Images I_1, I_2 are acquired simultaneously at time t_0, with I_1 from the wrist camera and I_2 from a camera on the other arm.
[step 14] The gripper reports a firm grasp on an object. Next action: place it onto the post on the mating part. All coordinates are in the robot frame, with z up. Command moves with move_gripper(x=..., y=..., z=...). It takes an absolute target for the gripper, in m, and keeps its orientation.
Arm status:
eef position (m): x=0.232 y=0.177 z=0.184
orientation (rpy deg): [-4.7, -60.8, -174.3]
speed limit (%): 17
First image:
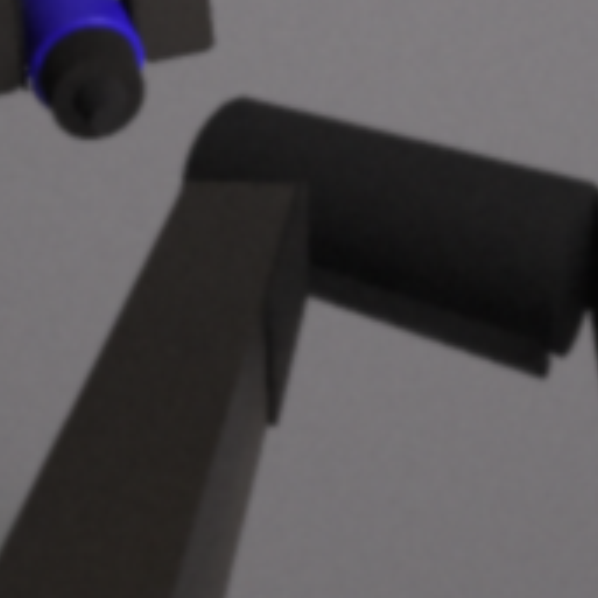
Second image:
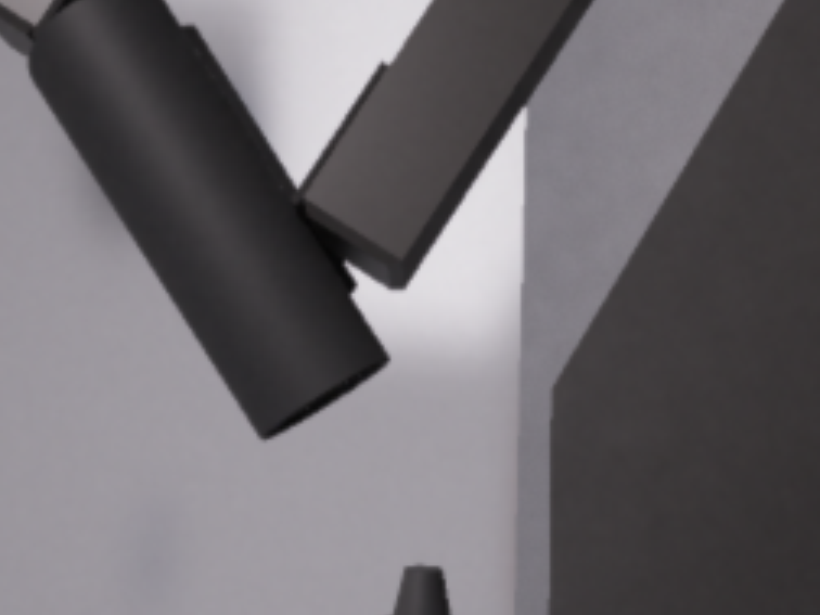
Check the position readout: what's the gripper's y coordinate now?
0.177 m
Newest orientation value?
[-4.7, -60.8, -174.3]
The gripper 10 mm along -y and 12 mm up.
move_gripper(x=0.232, y=0.167, z=0.196)
